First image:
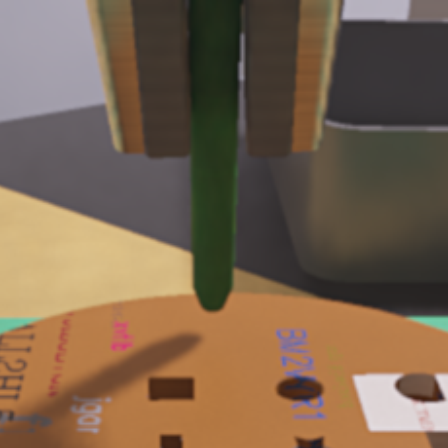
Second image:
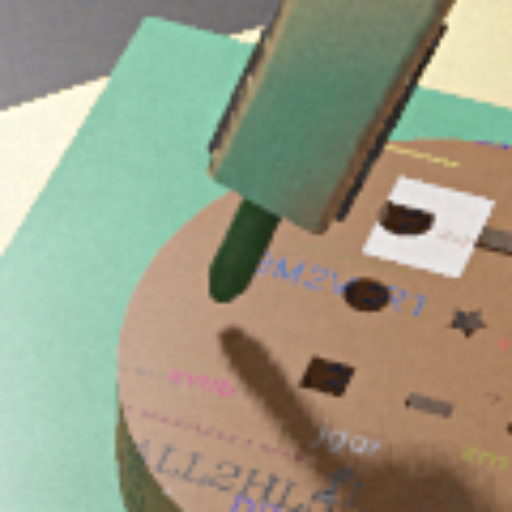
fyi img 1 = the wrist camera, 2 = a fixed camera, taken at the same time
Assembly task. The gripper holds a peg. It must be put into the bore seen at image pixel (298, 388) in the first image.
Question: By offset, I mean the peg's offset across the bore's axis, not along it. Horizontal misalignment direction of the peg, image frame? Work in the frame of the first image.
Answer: left
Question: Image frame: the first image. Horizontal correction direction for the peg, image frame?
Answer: right
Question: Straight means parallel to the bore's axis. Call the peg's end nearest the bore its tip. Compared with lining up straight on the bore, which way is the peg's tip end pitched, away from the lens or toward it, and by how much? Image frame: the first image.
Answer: Away from the lens, 17°
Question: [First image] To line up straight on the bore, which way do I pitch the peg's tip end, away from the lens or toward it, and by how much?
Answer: Toward the lens, 17°
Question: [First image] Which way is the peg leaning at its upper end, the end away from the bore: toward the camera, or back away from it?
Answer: Toward the camera
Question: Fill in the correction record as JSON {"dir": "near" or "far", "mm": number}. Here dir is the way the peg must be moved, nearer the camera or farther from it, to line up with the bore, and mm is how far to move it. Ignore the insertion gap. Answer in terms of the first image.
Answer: {"dir": "near", "mm": 19.1}
